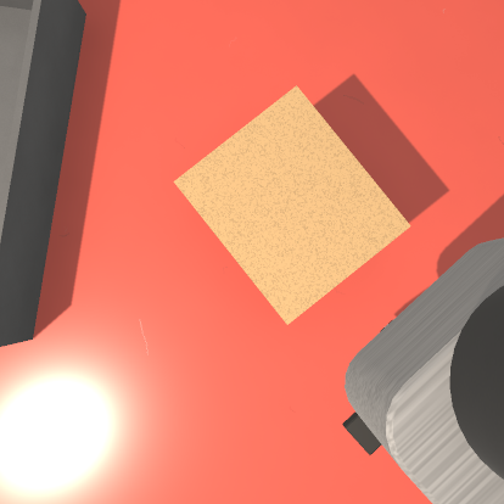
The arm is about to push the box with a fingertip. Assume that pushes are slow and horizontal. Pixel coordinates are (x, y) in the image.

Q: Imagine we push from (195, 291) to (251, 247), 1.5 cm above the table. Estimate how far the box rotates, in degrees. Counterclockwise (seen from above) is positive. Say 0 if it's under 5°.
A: 0
